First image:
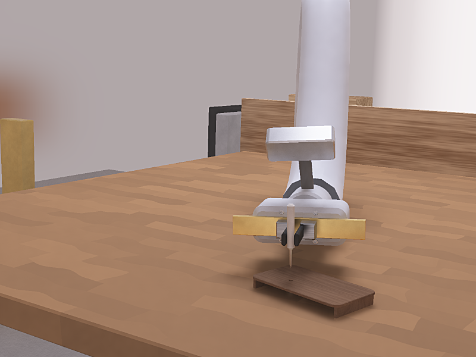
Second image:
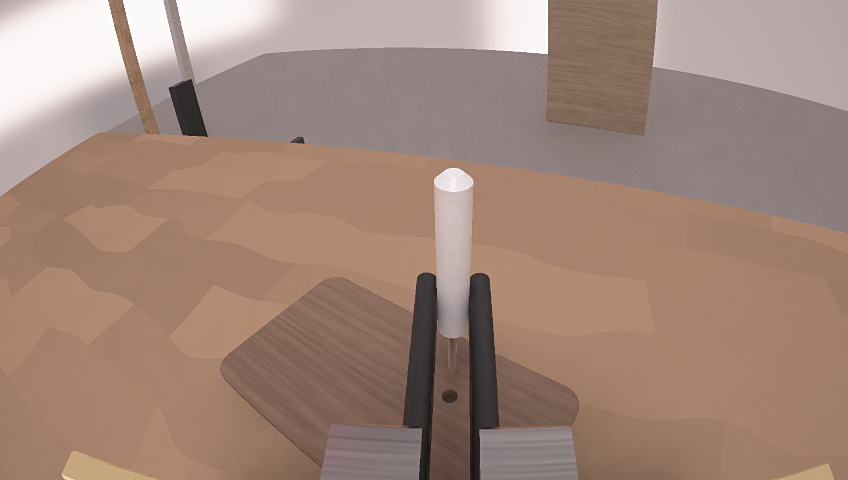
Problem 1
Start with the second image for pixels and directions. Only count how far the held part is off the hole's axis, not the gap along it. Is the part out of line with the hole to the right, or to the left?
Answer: right

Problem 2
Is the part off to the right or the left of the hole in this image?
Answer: The right

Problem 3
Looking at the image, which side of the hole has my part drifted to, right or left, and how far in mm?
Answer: Right, 1.0 mm

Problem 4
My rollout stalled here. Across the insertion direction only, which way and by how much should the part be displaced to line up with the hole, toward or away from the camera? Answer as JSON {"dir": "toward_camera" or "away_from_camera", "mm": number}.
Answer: {"dir": "away_from_camera", "mm": 0.8}

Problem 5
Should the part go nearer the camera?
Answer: No

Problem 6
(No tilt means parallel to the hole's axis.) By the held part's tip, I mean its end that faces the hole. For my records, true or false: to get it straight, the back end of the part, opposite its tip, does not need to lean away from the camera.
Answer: False

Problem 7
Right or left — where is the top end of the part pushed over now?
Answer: It is pushed over to the right.

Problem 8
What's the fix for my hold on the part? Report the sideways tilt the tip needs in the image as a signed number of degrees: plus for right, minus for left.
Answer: 2.5°

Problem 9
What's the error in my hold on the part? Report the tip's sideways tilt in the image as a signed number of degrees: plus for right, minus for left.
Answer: -2.5°
